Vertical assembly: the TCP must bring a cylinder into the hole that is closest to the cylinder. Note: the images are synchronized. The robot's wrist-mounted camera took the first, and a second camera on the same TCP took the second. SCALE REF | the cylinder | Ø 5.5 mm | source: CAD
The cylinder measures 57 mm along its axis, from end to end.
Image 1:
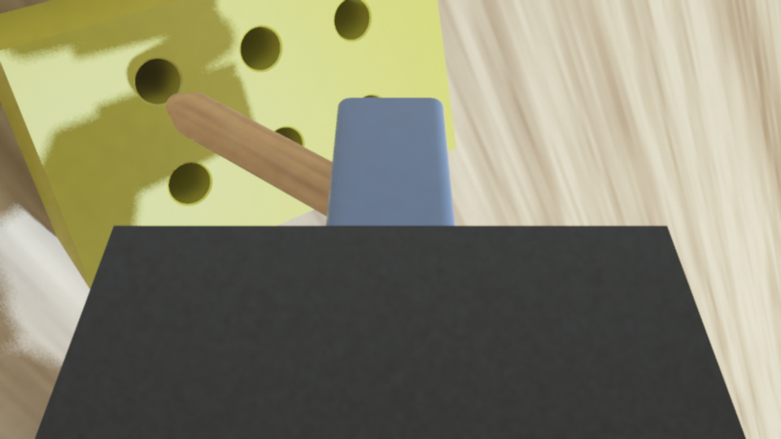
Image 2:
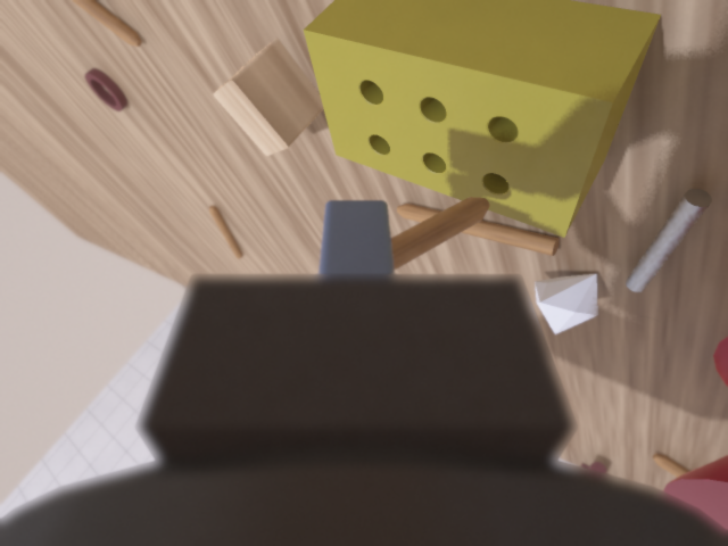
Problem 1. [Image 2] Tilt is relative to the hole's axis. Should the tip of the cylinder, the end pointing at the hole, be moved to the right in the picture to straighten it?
No

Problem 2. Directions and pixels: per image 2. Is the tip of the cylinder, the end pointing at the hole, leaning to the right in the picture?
Yes

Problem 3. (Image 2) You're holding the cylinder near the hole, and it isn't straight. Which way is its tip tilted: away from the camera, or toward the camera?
away

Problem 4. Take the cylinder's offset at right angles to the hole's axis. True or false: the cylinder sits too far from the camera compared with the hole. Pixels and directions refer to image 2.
False

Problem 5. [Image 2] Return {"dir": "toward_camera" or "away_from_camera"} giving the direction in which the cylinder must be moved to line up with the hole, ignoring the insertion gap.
{"dir": "away_from_camera"}
